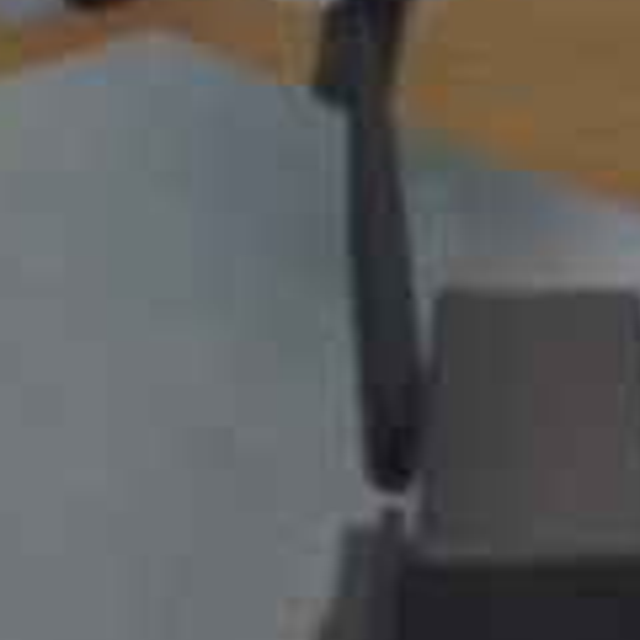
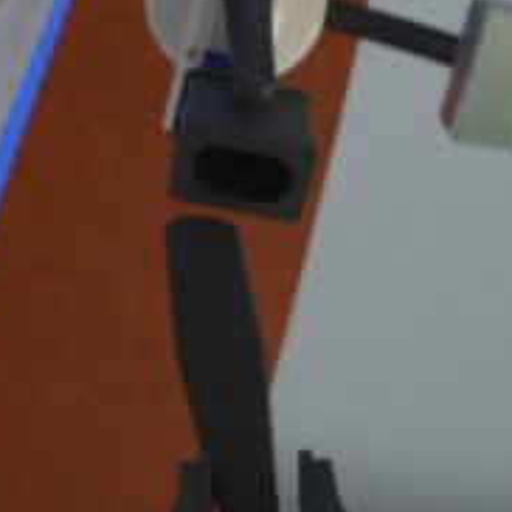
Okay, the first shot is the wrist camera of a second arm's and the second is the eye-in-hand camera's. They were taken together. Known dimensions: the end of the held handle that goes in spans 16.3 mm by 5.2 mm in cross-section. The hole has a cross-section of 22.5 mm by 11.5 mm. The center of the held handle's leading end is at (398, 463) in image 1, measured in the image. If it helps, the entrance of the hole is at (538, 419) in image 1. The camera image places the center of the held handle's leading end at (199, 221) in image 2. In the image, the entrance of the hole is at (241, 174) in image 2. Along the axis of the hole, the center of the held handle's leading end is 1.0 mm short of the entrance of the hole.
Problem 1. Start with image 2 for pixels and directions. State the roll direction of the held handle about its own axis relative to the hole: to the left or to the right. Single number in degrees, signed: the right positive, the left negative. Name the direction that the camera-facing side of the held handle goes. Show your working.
Across its leading end, its midline runs from (177, 219) to (221, 222)
Matched to the hole, that would run from (177, 218) to (221, 224)
So it's rolled about 5° to the left
Answer: -5
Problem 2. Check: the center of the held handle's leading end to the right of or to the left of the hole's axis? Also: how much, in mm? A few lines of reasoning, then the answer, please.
Leading end at (199, 221), hole at (241, 174)
Gap along the axis ≈ 1.0 mm
Pushed straight in, it lands at (199, 219)
Its miss has a component of 41.1 px to the left
Scale that way ≈ 4.61 px/mm
Offset = 41.1 / 4.61 = 8.9 mm
Answer: left, 8.9 mm
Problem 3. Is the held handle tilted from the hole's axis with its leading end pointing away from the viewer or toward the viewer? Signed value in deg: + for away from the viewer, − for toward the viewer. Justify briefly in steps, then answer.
Leading end at (199, 221)
50 mm back along its center line: (224, 373)
If it were straight, that would be at (192, 342)
The difference has a component of 32.8 px away from the viewer
At about 4.55 px/mm, that's 32.8 / 4.55 = 7.2 mm
Its tail end leans asin(7.2 / 50) = 8° that way, so its leading end points toward the viewer
Answer: -8
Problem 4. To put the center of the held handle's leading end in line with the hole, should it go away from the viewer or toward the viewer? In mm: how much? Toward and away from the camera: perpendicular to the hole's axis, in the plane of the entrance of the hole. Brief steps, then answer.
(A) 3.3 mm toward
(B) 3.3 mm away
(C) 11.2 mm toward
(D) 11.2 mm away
Image 2: leading end at (199, 221), hole at (241, 174)
Image 1: leading end at (398, 463), hole at (538, 419)
Let g be the gap along the axis, d the offset away from image 2's camera, and s the offset to the right in image 2
s ≈ -8.9 mm
In image 2 it looks 10.3 mm out along the axis: 0.39 g + 0.92 d + 0.05 s = 10.3
In image 1 it looks -4.3 mm out along the axis: 0.6 g + 0.18 d + 0.78 s = -4.3
Solving: g = 1.0 mm, d = 11.2 mm
Answer: C
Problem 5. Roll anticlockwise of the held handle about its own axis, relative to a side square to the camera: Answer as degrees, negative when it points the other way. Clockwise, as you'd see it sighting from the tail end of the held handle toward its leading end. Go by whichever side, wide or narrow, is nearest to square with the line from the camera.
-14
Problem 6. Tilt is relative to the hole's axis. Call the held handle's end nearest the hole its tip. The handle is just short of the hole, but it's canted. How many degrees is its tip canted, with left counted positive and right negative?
+6°
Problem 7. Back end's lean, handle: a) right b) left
a
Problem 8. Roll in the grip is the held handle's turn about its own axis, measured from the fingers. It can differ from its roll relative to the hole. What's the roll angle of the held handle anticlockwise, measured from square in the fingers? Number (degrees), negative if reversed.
-9
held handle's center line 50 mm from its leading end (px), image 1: (369, 162)
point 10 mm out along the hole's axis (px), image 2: (242, 193)
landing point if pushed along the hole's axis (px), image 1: (397, 470)
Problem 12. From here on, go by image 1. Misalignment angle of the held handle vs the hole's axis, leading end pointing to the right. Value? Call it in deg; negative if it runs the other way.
7
